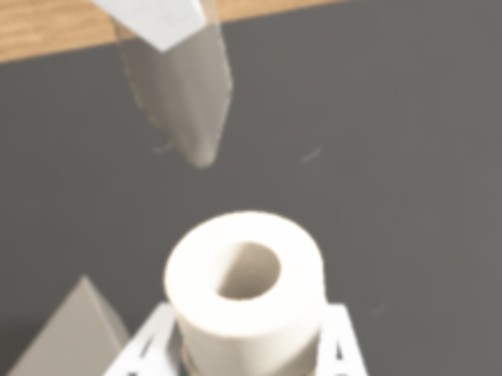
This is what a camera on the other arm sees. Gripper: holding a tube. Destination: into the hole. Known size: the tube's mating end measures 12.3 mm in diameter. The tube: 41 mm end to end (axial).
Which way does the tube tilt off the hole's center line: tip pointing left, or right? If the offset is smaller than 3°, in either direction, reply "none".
none
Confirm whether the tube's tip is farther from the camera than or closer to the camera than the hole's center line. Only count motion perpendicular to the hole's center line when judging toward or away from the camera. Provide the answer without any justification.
farther
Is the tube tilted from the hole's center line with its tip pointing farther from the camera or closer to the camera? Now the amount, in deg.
closer, 6°
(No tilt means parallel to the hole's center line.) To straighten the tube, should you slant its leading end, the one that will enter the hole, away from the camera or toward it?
away
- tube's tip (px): (202, 160)
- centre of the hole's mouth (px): (243, 270)
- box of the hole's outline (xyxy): [203, 240, 282, 301]
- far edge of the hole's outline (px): (236, 240)
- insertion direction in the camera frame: [-0.02, 0.54, 0.84]
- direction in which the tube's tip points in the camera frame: [0.02, 0.62, 0.78]
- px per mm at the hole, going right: 6.2
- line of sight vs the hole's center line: 39°
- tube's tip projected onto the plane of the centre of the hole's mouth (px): (227, 257)
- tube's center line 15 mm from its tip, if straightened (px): (180, 73)
